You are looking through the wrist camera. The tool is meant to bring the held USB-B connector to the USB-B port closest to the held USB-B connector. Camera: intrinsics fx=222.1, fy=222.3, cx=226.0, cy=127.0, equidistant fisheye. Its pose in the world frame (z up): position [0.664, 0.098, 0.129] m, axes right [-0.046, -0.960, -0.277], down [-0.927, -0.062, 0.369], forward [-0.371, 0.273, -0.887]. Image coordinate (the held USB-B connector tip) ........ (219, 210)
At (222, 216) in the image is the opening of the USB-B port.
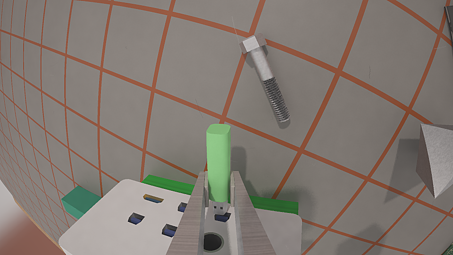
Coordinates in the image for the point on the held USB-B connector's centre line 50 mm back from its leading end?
(218, 131)
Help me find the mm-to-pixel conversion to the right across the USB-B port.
1.8
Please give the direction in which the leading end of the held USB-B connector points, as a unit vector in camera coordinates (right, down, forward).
[-0.01, 0.92, 0.39]
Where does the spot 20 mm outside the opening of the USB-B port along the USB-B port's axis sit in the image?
(221, 189)
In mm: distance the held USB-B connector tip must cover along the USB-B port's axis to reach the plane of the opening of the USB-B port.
1.8 mm
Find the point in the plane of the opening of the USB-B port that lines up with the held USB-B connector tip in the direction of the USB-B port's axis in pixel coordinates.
(219, 212)
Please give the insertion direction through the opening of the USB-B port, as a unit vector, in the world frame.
[-1.00, 0.05, 0.00]
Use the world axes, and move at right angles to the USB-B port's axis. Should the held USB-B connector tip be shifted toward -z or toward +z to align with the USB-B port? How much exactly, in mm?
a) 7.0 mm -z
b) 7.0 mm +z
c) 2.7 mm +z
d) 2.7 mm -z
c
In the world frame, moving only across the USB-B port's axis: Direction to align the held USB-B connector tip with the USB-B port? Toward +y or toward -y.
-y
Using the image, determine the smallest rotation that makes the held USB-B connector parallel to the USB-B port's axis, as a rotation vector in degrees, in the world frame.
[0, 0, 0]
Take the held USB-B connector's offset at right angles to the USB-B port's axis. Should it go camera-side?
Yes.
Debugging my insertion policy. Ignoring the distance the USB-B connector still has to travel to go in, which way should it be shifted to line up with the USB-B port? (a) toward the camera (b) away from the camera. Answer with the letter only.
a
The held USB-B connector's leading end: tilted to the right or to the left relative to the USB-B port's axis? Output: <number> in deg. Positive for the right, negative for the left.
0
